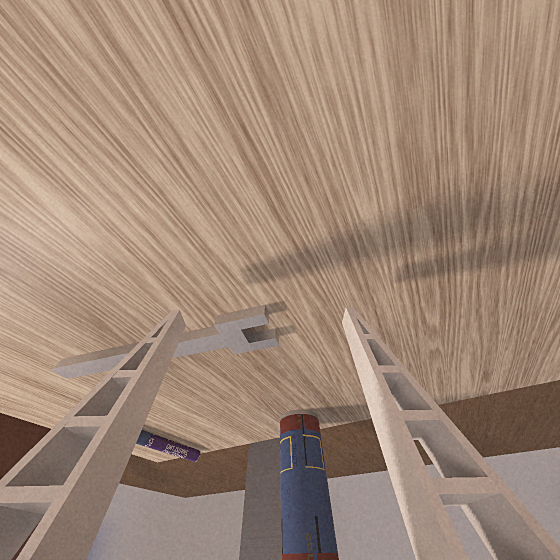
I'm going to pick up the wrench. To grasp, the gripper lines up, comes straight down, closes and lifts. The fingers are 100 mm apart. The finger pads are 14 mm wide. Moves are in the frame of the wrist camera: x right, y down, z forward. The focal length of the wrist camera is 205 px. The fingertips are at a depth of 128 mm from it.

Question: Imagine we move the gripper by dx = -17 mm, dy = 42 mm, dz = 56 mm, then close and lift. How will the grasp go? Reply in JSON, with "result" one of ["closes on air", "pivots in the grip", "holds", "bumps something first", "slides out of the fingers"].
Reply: {"result": "bumps something first"}

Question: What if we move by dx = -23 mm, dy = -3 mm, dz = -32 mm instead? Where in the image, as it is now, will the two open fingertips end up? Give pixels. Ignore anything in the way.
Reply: (99, 324) and (315, 320)
